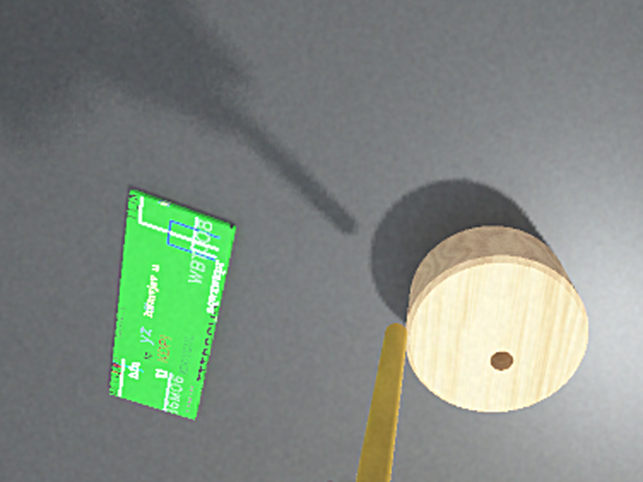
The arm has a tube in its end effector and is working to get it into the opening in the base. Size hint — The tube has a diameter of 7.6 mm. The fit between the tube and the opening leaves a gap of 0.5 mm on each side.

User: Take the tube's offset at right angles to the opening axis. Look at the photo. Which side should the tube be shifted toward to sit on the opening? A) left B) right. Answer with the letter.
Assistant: B
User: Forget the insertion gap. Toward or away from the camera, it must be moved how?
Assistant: Away from the camera
